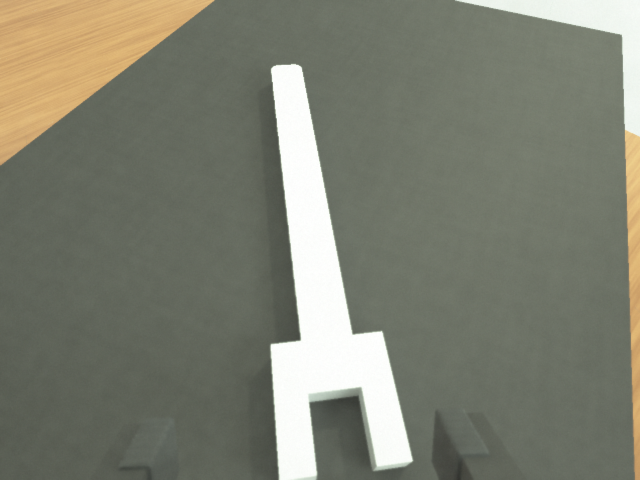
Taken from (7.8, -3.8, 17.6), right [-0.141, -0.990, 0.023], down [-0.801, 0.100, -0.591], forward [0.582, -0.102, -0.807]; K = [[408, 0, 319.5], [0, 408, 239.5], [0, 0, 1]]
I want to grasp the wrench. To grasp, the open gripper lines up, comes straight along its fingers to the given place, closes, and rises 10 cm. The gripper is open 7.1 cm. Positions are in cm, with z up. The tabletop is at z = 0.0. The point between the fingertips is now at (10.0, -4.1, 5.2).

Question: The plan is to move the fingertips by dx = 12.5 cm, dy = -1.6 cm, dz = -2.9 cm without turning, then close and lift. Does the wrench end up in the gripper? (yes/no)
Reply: no

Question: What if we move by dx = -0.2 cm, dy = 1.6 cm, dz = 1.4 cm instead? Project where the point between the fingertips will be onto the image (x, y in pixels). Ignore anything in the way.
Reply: (244, 447)

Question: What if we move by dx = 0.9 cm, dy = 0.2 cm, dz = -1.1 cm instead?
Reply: (296, 417)

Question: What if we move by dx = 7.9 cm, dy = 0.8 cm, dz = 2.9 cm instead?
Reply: (254, 168)

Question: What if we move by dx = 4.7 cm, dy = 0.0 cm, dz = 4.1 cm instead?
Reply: (284, 216)

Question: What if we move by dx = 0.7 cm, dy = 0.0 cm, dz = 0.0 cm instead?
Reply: (303, 415)

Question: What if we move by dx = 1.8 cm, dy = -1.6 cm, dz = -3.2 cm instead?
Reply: (343, 397)

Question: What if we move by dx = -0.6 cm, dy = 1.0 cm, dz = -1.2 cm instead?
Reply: (274, 477)
